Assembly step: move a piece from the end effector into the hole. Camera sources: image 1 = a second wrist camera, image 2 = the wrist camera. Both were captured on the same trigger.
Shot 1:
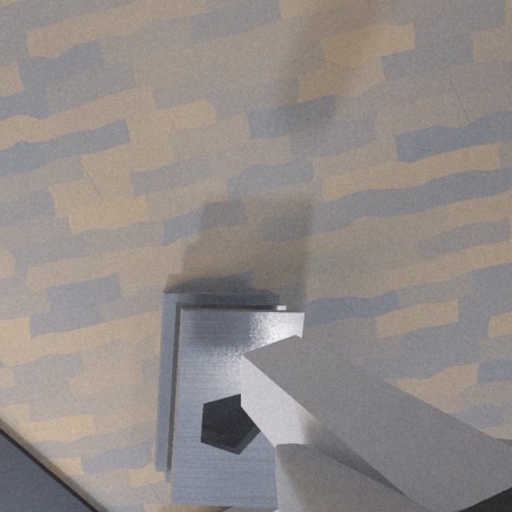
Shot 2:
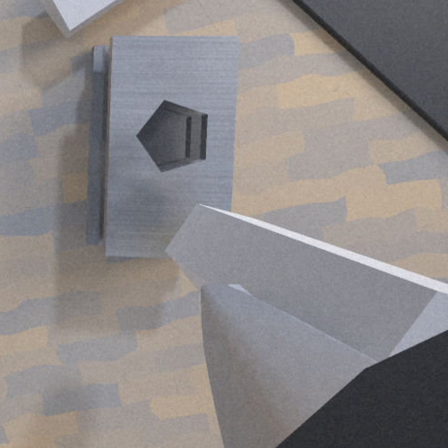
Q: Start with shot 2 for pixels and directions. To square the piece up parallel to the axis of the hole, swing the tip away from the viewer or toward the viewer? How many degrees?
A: 0°
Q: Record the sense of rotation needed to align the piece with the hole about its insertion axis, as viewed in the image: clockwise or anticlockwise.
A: clockwise
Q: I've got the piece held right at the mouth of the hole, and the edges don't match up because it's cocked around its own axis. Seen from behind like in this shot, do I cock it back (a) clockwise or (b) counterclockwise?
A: a
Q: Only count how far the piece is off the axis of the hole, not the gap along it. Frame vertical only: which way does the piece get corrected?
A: Toward the top
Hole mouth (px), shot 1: x=230, y=423
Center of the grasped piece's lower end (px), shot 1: x=279, y=378
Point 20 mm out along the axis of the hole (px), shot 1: x=247, y=447
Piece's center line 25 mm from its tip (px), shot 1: x=319, y=410
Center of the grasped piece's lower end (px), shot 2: x=214, y=248
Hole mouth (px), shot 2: x=174, y=136
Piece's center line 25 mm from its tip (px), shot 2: x=257, y=272
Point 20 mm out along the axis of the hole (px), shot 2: x=194, y=136
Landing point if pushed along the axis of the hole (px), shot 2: x=171, y=223
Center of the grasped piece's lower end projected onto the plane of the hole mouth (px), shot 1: x=237, y=345
